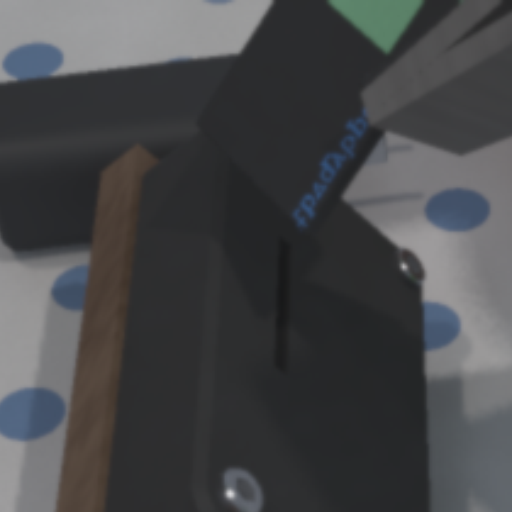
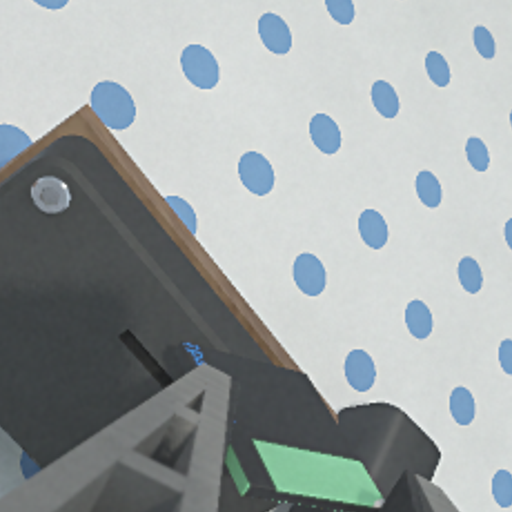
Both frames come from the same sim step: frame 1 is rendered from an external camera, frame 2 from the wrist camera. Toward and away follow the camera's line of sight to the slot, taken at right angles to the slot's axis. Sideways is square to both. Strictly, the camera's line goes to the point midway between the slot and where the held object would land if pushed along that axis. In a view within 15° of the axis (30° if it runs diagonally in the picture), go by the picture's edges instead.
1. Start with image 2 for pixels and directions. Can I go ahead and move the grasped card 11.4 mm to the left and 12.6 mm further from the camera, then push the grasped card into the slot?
No. Swing the grasped card's rear end 24° to the left and 9° nearer to the camera, pivoting on its leading end. Turn it 25° clockwise, as seen from its rear end. Then make that move, and push it straight in.
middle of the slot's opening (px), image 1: [283, 303]
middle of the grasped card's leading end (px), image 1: [253, 179]
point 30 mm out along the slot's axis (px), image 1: [459, 184]
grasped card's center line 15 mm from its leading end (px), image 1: [321, 75]
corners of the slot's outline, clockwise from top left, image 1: [279, 235], [291, 246], [287, 375], [274, 365]
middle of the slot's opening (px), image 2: [168, 384]
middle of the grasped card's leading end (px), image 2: [243, 362]
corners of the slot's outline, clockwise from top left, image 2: [117, 336], [128, 328], [216, 430], [206, 437]
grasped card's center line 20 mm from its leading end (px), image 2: [287, 444]
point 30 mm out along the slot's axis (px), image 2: [143, 477]
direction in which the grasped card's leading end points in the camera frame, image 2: [-0.37, -0.59, 0.72]
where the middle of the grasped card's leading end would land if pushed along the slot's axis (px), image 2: [246, 332]
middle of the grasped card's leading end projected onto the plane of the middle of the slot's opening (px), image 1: [187, 227]
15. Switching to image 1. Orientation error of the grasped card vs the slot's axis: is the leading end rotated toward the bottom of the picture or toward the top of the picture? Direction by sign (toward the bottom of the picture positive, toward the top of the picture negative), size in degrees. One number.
+20
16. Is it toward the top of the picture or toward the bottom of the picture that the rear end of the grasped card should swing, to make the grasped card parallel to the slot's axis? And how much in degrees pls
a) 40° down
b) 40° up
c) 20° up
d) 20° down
d
